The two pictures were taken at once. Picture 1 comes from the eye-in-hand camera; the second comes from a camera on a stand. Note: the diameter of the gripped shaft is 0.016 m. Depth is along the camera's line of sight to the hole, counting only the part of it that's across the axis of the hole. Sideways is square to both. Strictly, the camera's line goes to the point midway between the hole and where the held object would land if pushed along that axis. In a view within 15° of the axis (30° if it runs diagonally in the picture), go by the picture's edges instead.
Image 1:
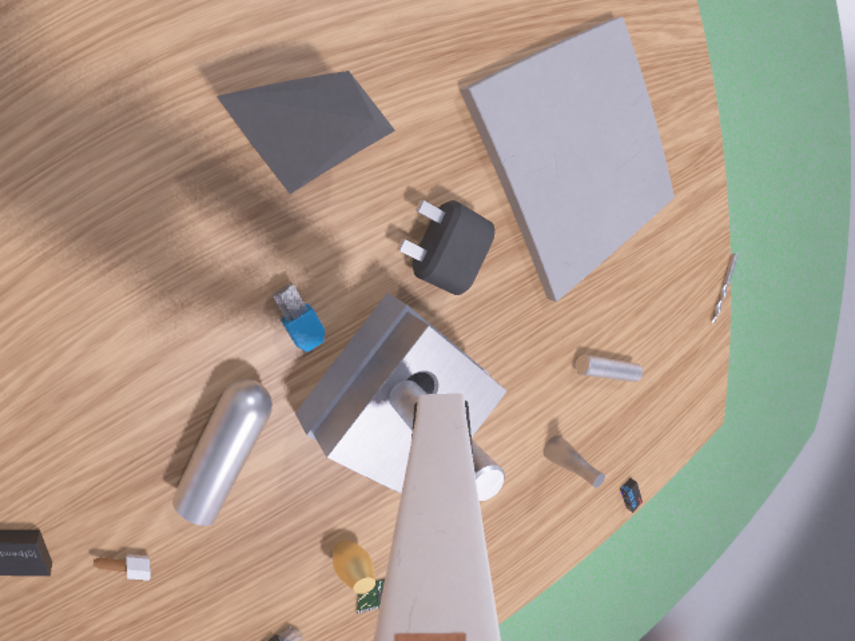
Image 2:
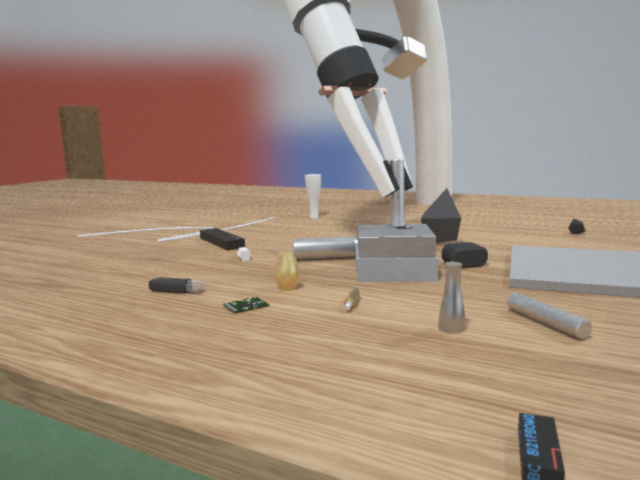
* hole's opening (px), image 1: (420, 390)
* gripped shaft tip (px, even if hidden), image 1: (403, 394)
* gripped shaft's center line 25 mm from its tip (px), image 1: (426, 419)
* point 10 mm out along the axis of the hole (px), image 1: (429, 399)
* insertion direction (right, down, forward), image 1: [-0.47, -0.30, 0.83]
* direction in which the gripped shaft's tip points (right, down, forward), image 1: [-0.43, -0.31, 0.85]
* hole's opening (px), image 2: (404, 227)
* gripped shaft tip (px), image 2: (398, 226)
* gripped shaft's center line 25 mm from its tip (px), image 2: (397, 204)
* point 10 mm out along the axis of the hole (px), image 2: (404, 218)
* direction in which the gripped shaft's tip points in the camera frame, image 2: [0.06, 0.98, 0.19]
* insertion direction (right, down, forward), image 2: [0.02, 0.98, 0.21]
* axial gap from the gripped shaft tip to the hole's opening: 0.4 mm
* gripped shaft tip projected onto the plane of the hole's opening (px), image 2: (398, 226)
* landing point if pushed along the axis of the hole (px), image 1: (403, 394)

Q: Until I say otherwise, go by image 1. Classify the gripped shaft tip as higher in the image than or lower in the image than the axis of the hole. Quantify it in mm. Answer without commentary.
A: 6.8 mm lower

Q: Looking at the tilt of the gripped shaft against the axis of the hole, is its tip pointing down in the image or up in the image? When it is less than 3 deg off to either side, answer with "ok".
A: ok

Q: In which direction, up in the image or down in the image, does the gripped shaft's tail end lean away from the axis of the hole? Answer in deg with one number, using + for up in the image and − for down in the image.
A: -2

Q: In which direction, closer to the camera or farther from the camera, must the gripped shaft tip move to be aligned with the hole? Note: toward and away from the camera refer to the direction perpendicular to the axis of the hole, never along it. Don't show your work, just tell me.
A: farther

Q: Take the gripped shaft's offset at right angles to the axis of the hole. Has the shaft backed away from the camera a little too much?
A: No

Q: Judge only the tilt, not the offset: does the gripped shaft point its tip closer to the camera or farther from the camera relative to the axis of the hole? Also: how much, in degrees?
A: 1 deg farther
